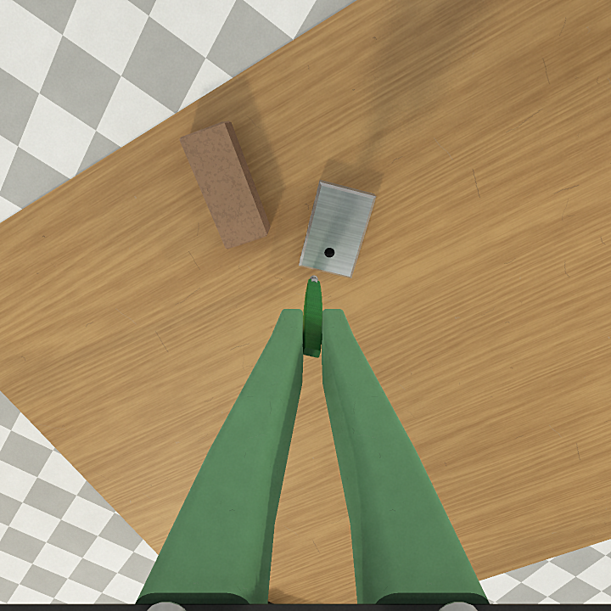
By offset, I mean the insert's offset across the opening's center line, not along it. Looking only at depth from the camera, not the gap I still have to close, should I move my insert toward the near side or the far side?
Toward the near side.
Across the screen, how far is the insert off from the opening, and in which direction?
7.5 mm to the left
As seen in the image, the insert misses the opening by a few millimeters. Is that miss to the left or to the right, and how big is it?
To the left, 7.5 mm
